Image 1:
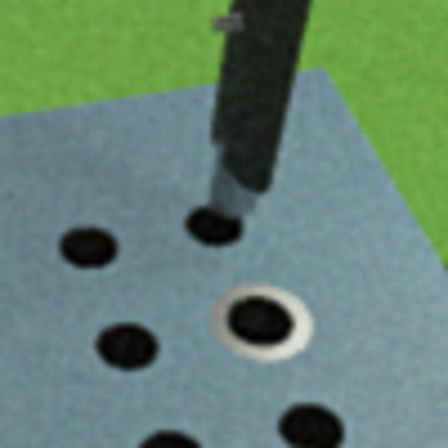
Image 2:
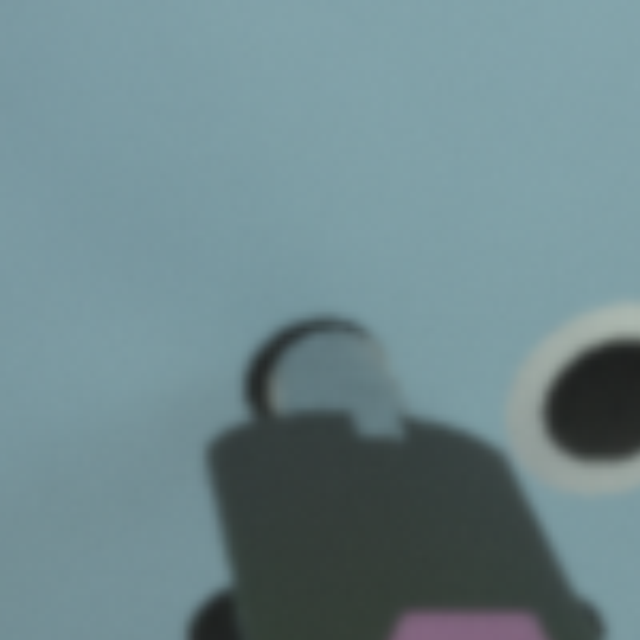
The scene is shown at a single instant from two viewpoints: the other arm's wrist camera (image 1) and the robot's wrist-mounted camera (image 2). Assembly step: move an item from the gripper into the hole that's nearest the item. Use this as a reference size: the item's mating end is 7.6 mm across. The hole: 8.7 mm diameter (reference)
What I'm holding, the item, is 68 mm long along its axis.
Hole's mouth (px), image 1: (214,225)
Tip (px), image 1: (231,202)
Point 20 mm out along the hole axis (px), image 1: (228,128)
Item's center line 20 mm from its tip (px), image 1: (251,99)
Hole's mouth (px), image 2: (316,380)
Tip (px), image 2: (331,382)
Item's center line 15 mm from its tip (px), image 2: (379,515)
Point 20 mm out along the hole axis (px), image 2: (384,569)
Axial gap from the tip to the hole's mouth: 4.2 mm
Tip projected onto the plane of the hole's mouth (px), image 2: (318,346)
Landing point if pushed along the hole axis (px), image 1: (229,221)
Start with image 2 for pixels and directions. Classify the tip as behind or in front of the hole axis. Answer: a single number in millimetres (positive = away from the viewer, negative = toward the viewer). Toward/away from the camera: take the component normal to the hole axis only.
-2.4
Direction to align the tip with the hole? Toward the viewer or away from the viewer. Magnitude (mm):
2.4 mm away
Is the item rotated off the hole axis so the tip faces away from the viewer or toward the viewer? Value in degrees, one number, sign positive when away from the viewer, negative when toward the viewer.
3
